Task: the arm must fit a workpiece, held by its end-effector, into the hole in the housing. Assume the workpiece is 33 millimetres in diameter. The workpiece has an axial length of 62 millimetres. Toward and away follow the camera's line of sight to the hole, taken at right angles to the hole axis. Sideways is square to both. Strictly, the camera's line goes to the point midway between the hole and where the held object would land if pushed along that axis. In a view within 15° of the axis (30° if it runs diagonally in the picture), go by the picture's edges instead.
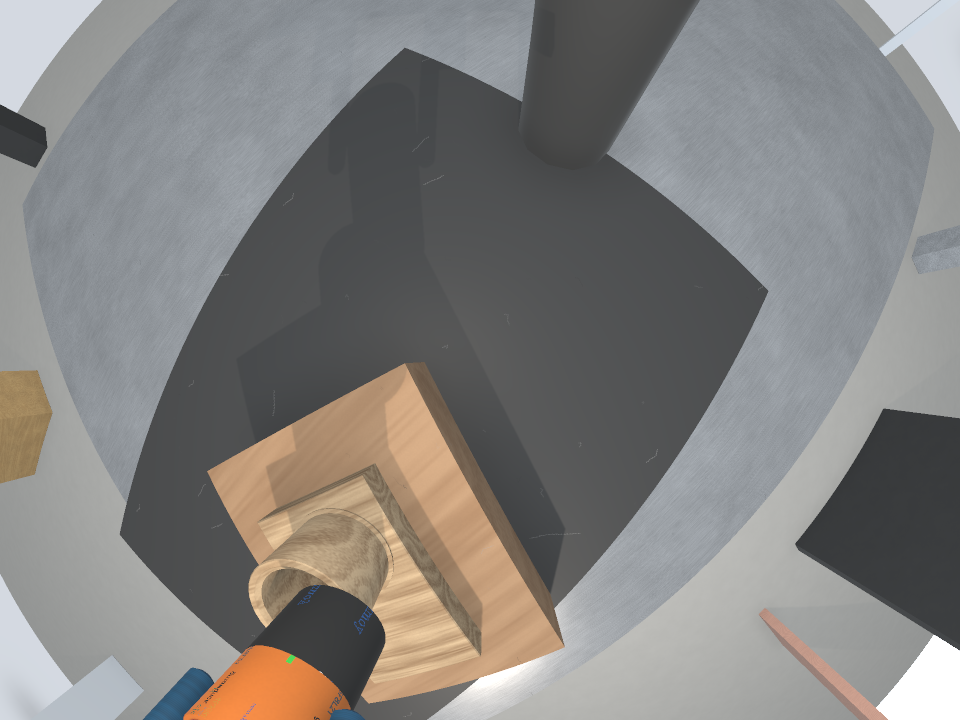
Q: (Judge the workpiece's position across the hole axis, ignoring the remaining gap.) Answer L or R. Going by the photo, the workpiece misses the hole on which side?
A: R
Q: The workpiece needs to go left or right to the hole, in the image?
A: Left
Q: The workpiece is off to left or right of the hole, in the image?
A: Right
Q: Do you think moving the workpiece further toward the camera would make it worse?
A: Yes
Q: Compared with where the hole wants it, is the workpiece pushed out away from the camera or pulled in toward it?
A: Pulled in
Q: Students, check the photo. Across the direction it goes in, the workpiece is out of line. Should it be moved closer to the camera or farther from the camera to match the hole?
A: Farther
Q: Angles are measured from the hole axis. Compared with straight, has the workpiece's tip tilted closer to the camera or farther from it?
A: Closer to the camera.
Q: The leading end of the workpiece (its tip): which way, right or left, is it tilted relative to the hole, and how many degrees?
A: Right, 3°
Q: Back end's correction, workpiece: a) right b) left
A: a
